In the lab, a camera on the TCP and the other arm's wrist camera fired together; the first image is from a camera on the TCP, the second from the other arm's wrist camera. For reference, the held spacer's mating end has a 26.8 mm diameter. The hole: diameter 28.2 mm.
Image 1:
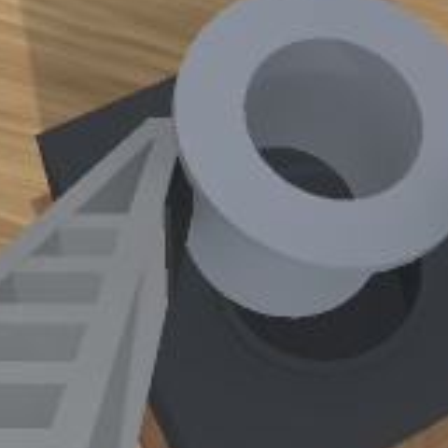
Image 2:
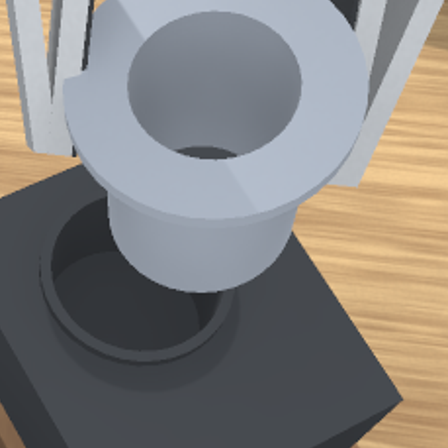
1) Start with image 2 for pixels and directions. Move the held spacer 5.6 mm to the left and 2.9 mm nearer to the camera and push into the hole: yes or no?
No. Swing the held spacer's tail end 8.8° to the right and 4.3° further from the camera, pivoting on its leading end. Then make that move, and push it straight in.
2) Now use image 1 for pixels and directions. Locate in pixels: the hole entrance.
[322, 262]
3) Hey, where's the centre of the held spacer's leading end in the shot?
[283, 217]
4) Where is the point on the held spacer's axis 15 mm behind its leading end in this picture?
[309, 165]
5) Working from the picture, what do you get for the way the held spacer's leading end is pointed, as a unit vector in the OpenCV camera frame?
[-0.23, 0.54, 0.81]
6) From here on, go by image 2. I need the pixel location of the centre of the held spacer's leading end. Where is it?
[200, 208]
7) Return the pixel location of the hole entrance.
[138, 270]
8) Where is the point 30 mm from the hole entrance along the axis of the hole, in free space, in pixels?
[176, 156]
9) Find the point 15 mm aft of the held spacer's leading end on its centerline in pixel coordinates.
[207, 146]
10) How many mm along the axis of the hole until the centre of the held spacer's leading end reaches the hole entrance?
17.1 mm
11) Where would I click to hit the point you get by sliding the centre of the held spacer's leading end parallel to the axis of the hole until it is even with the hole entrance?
[176, 267]
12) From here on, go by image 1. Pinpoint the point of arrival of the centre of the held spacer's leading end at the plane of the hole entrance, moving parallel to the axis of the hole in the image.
[278, 267]
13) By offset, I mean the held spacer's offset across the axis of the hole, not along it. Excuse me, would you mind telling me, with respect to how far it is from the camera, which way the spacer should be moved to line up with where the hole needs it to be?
Farther from the camera
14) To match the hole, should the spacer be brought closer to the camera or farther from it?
Farther
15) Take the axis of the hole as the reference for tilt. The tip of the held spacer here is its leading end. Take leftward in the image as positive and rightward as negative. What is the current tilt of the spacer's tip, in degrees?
9.5°
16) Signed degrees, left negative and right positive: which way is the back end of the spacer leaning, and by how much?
+9.5°
